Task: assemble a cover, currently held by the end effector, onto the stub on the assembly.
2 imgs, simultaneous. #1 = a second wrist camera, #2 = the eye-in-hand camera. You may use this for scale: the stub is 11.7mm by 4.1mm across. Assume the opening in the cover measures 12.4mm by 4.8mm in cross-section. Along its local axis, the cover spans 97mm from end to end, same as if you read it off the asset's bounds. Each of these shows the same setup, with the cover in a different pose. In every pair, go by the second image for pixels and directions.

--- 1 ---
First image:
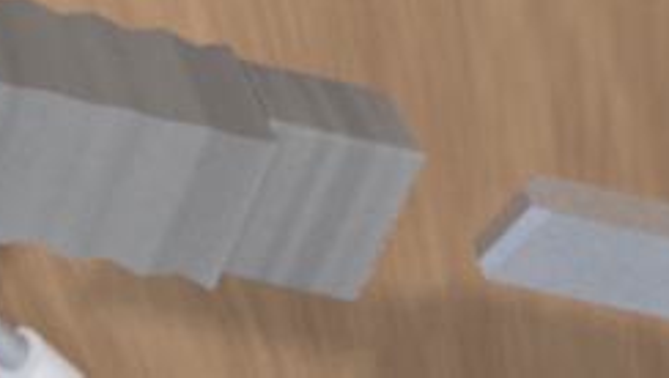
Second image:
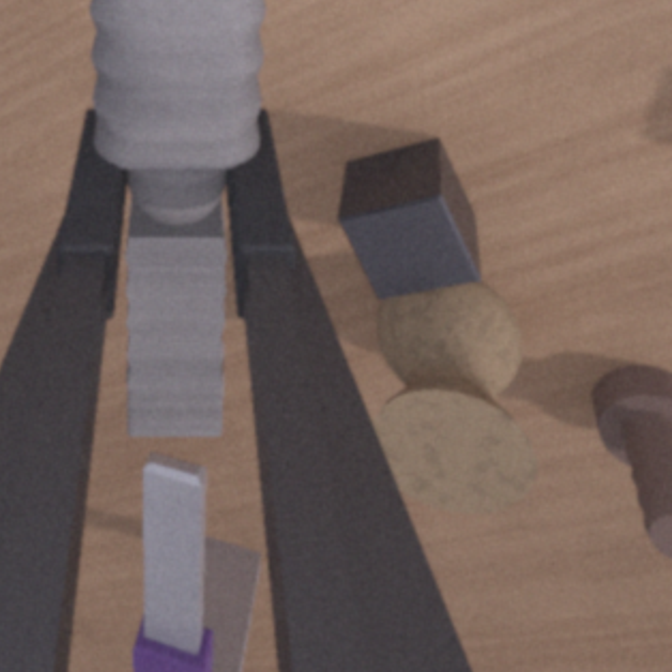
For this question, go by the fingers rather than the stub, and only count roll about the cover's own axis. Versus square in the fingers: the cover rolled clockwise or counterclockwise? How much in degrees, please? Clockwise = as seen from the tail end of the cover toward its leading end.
0°

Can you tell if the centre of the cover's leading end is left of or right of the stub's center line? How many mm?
0.0 mm

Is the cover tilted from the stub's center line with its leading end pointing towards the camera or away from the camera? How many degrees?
0°

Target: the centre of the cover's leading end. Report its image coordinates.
(175, 413)

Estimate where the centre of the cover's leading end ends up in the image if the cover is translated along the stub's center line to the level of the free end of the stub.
(174, 464)

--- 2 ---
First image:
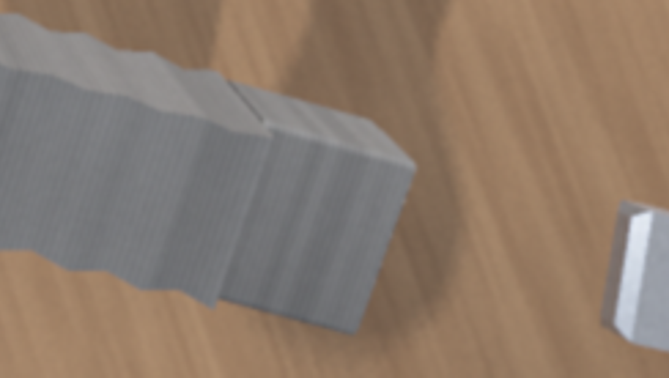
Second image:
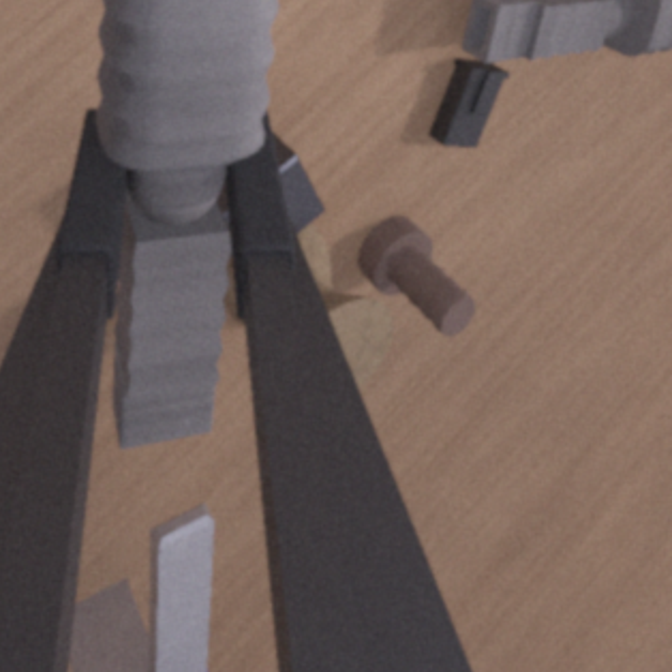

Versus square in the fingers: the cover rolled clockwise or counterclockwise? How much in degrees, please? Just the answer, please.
Counterclockwise, 13°

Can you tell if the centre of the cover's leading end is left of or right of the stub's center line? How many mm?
Left, 4.5 mm

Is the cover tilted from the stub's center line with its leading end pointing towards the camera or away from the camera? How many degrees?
Towards, 1°

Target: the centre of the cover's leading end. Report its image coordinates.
(161, 418)

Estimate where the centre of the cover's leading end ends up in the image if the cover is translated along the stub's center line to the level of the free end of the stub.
(159, 502)

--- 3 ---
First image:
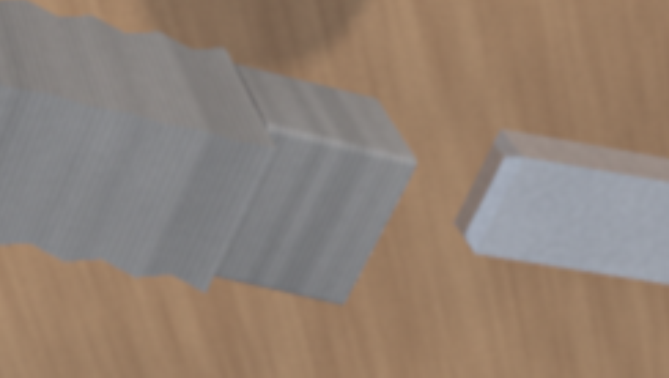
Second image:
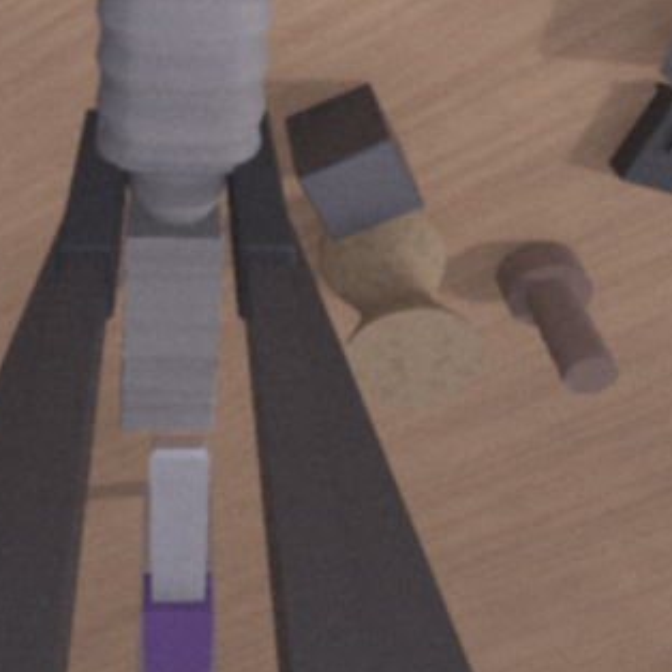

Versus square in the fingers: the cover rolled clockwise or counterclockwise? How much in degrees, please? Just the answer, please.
0°

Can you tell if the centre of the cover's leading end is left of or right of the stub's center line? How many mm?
Left, 2.6 mm

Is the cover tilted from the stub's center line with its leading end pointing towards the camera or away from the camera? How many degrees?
Towards, 4°

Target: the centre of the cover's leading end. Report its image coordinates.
(166, 407)

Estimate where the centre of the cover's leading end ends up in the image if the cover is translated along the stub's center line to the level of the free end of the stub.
(166, 449)
